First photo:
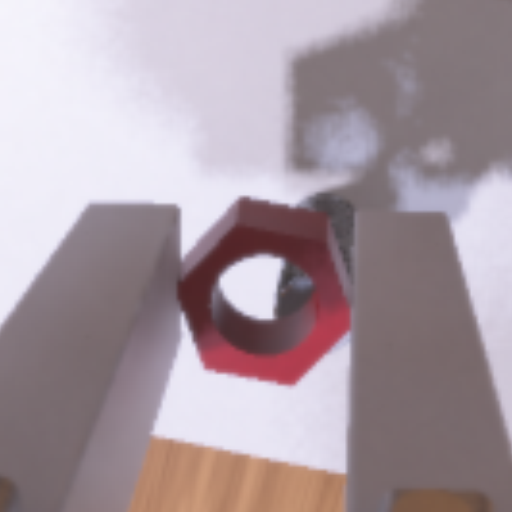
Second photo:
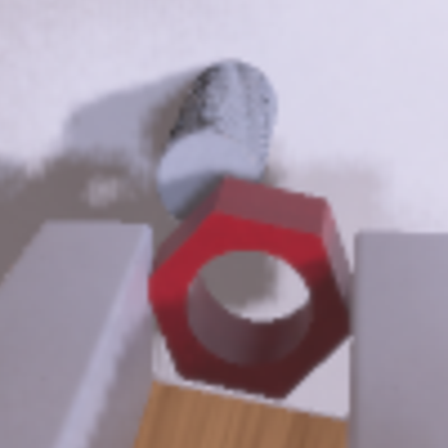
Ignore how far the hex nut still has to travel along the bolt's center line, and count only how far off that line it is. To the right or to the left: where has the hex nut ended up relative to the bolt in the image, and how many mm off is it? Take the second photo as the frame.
To the right, 7 mm
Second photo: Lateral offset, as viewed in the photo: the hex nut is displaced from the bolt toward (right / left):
Right
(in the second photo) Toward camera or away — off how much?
5 mm away from the camera.
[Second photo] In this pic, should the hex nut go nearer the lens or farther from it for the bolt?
Nearer
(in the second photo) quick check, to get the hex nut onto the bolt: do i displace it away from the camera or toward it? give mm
toward the camera, 5 mm
